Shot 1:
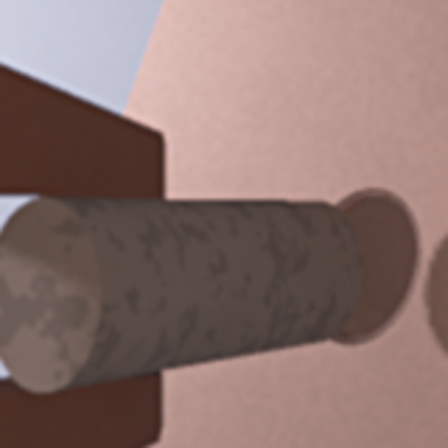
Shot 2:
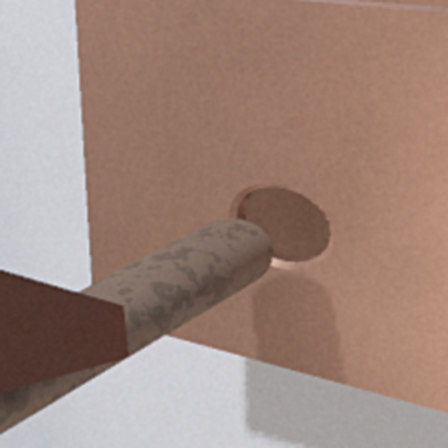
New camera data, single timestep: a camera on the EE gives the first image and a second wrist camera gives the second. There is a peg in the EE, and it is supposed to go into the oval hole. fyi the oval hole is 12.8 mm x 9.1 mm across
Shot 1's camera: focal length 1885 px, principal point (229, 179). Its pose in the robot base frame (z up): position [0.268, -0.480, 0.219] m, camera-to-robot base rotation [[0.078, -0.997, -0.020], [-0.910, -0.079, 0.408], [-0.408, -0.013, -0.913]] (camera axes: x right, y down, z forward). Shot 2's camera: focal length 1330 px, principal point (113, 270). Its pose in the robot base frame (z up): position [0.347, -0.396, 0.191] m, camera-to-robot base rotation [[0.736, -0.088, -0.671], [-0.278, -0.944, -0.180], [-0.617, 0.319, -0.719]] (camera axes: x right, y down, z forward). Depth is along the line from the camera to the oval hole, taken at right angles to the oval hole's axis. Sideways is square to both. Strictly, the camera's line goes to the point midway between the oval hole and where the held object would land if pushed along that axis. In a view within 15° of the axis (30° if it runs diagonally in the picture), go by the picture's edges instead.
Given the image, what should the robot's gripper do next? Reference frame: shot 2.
Roll the peg 21.2° clockwise, as seen from its back end. Then slide it straight in.
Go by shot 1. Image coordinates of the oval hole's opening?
(361, 267)
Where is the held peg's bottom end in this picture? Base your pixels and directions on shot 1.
(316, 271)
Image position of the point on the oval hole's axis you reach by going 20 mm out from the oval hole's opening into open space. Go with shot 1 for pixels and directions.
(271, 274)
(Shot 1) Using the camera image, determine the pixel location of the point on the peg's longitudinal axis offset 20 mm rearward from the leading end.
(214, 280)
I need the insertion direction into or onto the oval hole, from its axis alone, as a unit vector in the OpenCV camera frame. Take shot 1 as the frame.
[0.41, 0.01, 0.91]
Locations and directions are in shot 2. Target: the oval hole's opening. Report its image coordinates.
(279, 226)
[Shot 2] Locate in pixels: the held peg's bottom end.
(230, 253)
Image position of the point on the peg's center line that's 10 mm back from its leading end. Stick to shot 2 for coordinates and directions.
(178, 282)
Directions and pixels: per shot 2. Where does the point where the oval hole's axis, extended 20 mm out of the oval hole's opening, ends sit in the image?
(180, 282)
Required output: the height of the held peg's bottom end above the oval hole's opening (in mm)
10.2
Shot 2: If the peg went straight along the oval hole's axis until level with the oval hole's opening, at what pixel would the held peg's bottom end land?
(278, 225)
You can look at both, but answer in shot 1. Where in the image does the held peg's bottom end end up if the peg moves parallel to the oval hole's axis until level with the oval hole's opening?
(360, 267)
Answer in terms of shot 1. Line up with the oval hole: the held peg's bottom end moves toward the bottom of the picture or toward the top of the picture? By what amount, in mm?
0.0 mm
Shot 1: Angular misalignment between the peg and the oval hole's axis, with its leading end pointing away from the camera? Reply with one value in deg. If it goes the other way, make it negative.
0.0
